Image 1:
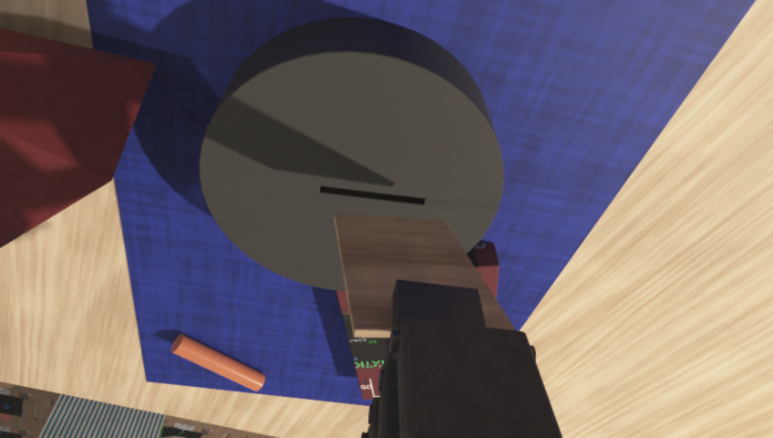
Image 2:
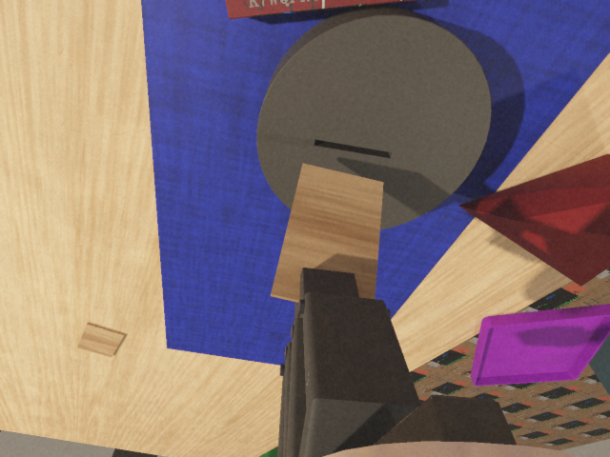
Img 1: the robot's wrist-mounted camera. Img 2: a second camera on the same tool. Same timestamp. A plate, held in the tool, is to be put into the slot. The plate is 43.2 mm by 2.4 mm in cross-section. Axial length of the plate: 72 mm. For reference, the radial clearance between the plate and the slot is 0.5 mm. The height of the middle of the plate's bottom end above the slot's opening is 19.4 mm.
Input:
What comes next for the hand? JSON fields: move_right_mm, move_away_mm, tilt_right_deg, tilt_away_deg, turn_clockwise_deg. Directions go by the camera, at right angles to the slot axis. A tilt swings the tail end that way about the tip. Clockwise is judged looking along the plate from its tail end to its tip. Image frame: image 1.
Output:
{"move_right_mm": -7.1, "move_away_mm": 4.1, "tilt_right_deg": -9, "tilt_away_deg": 18, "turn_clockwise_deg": 0}
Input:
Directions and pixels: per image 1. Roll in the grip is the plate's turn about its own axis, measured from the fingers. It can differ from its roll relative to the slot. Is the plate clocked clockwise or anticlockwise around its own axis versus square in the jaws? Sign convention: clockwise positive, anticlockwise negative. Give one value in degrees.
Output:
+1
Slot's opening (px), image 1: (372, 195)
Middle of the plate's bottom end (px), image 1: (390, 219)
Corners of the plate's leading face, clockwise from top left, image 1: (334, 213), (444, 220), (443, 225), (334, 219)
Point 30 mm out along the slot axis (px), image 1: (371, 247)
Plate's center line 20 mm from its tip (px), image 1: (399, 243)
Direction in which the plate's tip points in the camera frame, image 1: [-0.16, -0.41, 0.90]
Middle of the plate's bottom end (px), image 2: (342, 173)
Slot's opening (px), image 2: (353, 149)
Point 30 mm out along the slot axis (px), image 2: (359, 178)
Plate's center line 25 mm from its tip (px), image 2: (336, 213)
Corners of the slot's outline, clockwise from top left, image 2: (315, 139), (392, 153), (390, 158), (314, 145)
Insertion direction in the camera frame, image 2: [0.04, -0.67, 0.74]
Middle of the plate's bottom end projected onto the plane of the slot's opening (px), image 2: (340, 155)
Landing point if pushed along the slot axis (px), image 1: (389, 188)
